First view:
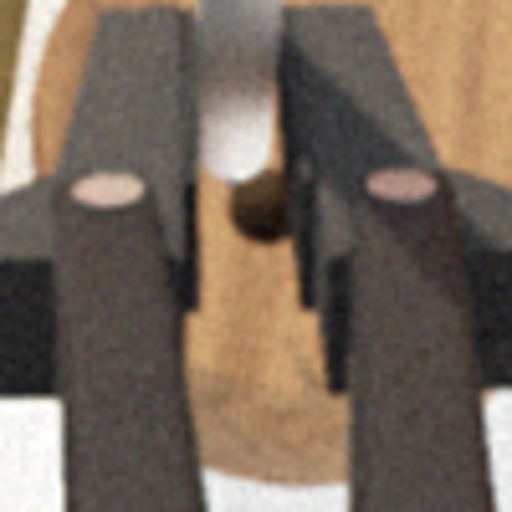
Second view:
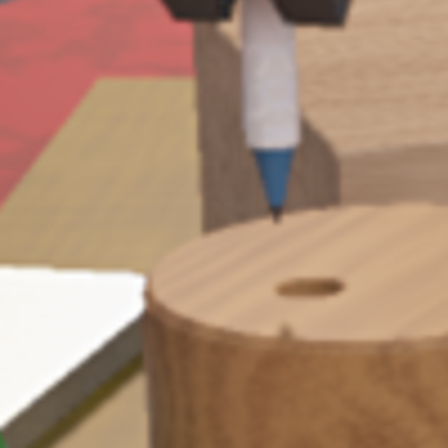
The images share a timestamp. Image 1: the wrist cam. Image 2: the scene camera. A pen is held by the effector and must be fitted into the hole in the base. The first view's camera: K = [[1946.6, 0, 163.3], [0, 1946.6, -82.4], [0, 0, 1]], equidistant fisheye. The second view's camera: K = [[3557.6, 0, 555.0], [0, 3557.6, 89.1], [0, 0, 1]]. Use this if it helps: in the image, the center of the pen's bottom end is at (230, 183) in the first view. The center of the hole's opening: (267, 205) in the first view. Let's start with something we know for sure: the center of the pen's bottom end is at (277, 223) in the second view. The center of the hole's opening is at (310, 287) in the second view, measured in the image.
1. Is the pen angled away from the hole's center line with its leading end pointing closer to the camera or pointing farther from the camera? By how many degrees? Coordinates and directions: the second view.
0.0°

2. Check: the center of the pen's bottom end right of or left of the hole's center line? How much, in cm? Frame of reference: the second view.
left, 0.40 cm

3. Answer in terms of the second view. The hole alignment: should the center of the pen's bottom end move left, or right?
right

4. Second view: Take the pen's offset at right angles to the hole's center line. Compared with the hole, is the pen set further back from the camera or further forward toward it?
Further back

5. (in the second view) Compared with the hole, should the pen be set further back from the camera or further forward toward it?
Further forward

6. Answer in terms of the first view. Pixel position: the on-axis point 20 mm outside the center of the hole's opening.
(274, 141)

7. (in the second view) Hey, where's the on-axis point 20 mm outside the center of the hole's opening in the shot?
(303, 142)

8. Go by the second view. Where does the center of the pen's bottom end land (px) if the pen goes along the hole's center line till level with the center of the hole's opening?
(280, 286)

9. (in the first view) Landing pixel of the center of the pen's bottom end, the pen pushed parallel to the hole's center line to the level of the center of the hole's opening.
(229, 210)

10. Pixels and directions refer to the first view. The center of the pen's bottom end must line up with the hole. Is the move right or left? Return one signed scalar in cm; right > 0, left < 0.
0.41

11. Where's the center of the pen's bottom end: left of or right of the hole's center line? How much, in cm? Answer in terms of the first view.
left, 0.41 cm
